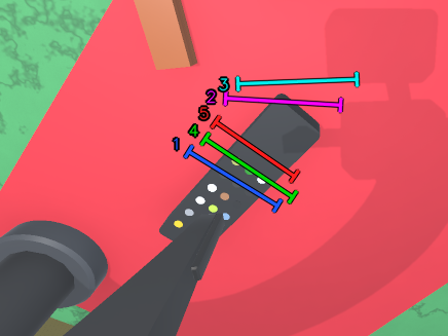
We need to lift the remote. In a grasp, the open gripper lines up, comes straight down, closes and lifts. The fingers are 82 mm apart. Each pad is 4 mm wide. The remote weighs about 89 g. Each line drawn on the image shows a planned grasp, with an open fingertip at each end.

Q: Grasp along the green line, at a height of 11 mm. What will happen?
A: It's held firmly, and lifts cleanly.
